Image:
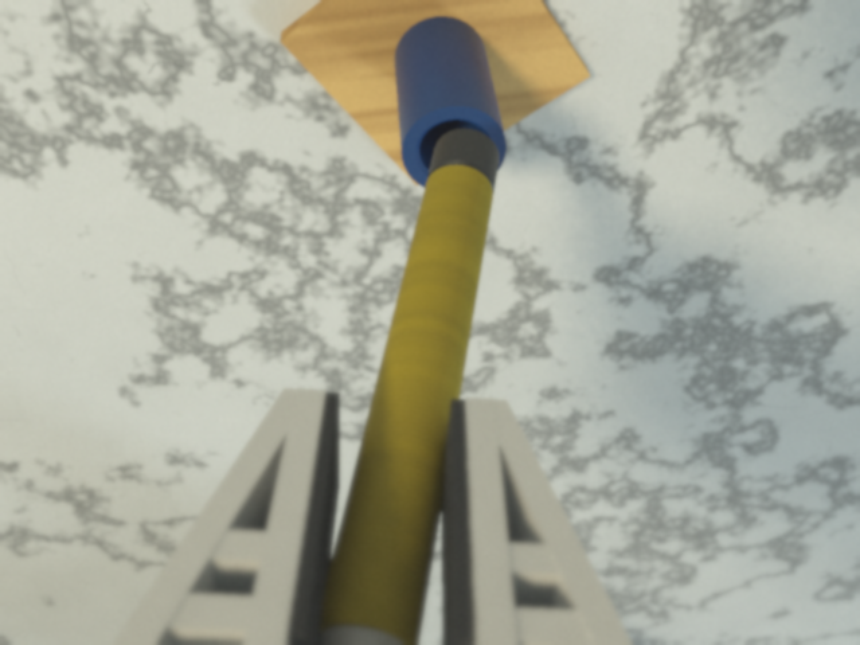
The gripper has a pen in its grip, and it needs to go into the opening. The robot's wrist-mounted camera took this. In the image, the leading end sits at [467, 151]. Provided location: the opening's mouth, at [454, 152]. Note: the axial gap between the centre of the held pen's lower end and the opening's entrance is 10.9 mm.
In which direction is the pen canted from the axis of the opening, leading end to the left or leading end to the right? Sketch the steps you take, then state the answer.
Leading end at [467, 151]
50 mm back along its center line: [402, 462]
If it were straight, that would be at [520, 459]
The difference has a component of 116.6 px to the left
At about 10.39 px/mm, that's 116.6 / 10.39 = 11.2 mm
Its tail end leans asin(11.2 / 50) = 13° that way, so its leading end points to the right
Answer: Right
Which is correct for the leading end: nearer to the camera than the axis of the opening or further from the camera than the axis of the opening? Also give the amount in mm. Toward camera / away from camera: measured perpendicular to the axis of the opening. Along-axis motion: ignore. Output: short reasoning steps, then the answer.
Leading end at [467, 151], opening at [454, 152]
Gap along the axis ≈ 10.9 mm
Pushed straight in, it lands at [460, 107]
Its miss has a component of 42.8 px nearer to the camera
Scale that way ≈ 5.71 px/mm
Offset = 42.8 / 5.71 = 7.5 mm
Answer: Nearer, 7.5 mm
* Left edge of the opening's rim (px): [419, 157]
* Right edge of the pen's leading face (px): [492, 150]
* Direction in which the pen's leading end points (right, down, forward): [0.16, -0.74, 0.66]
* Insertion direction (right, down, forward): [-0.07, -0.72, 0.69]
